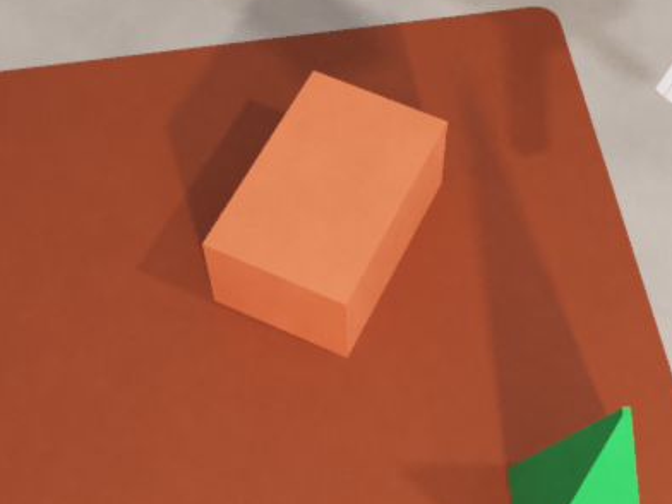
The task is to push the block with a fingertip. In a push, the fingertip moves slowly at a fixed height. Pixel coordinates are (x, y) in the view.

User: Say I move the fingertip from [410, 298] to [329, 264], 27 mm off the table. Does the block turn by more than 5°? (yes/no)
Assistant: yes

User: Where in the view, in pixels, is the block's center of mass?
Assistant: [330, 211]
